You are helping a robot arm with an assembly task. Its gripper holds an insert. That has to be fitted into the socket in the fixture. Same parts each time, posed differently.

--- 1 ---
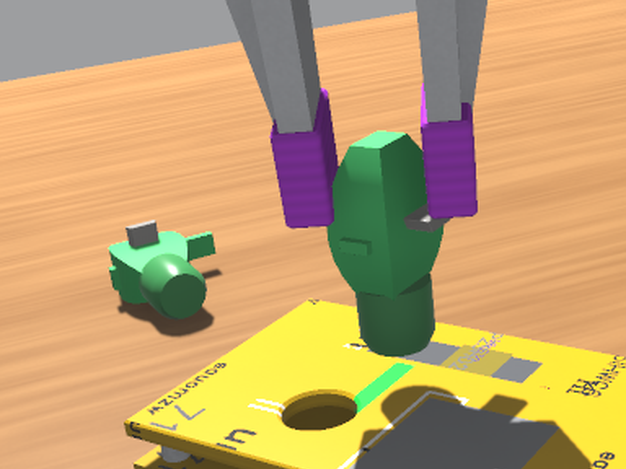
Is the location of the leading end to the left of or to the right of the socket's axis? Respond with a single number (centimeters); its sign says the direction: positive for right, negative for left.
1.50
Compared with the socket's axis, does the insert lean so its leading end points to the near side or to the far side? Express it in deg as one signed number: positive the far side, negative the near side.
0
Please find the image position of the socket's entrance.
[319, 409]

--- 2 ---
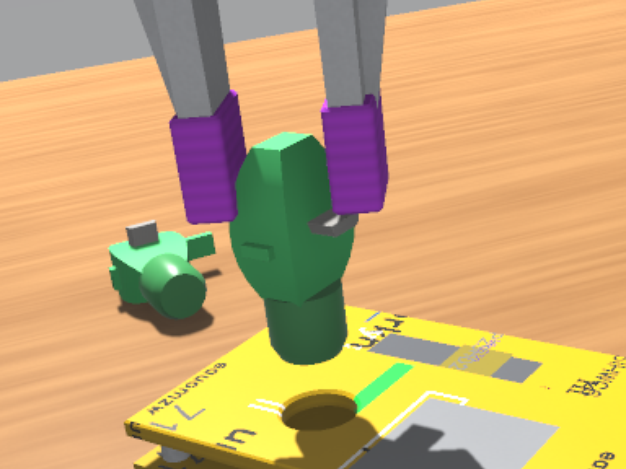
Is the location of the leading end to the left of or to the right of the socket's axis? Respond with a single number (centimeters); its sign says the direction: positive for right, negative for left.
0.00
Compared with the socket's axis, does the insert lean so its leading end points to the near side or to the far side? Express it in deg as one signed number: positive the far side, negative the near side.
0
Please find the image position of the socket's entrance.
[319, 409]

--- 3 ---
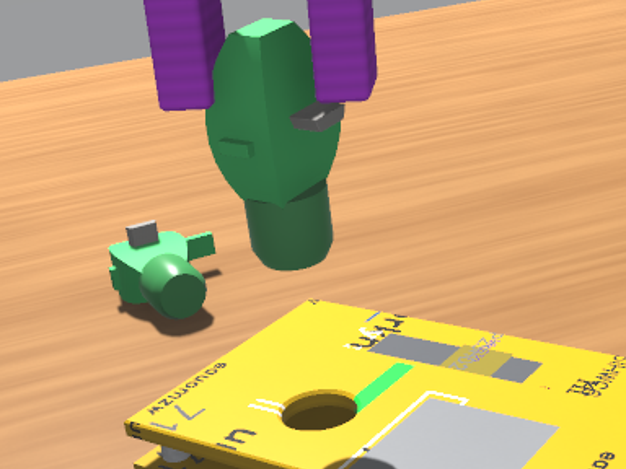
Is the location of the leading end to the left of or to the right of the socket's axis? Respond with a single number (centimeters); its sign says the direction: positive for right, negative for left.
-0.05
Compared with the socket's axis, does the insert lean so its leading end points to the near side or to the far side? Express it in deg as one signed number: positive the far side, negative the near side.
4
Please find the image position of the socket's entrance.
[319, 409]

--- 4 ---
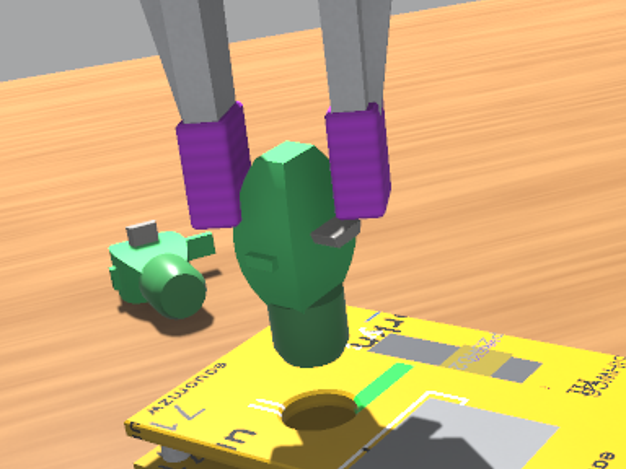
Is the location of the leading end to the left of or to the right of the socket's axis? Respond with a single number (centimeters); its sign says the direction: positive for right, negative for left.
0.03
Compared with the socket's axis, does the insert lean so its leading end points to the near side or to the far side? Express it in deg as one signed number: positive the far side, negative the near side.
4
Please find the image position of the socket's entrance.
[319, 409]

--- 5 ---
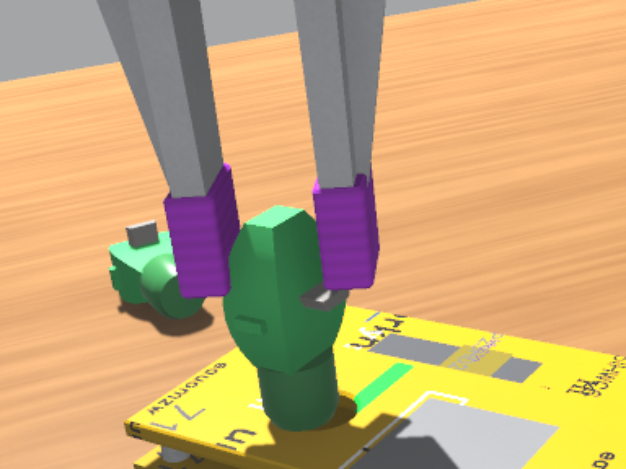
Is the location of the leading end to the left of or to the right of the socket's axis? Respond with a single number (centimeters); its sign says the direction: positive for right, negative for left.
-0.29
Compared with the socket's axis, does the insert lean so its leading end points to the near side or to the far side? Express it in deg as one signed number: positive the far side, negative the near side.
1
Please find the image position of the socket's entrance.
[319, 409]
